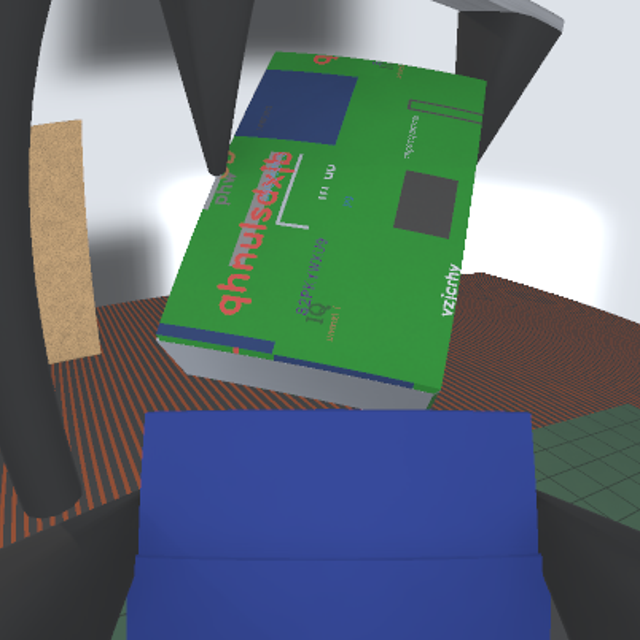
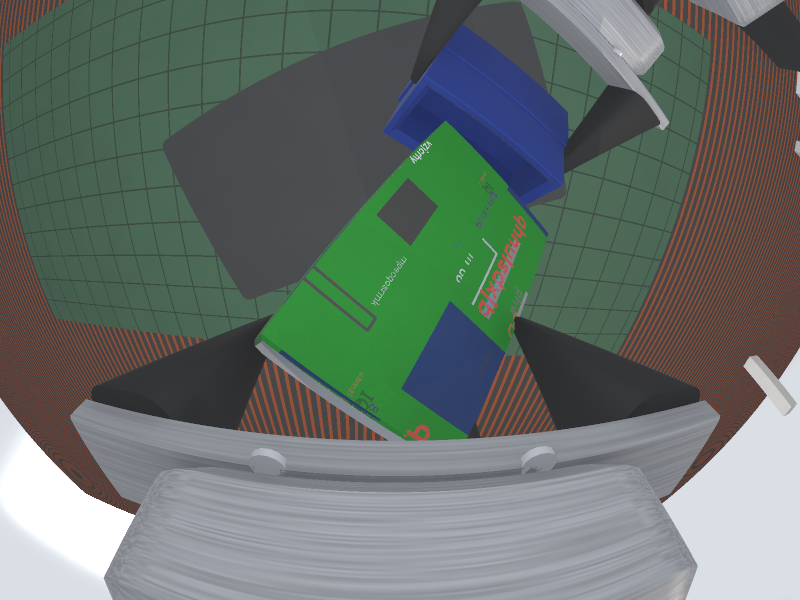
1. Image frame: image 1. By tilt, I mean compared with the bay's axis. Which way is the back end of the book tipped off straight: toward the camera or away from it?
The back end is tipped toward the camera.

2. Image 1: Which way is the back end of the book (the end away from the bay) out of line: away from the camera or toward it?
Toward it

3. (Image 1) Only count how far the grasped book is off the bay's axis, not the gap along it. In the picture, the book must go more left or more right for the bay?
More right

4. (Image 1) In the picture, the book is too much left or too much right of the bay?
Too much left

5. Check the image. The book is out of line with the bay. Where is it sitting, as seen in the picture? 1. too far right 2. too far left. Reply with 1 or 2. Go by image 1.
2

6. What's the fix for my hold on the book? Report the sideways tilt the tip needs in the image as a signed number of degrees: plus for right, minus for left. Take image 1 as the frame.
13°

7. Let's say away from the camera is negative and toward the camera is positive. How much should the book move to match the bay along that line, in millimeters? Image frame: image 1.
+2.7 mm

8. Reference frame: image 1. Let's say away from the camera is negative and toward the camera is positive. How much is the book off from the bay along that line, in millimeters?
-2.7 mm

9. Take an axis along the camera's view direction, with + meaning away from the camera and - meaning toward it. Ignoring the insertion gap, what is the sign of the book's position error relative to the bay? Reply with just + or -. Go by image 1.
+
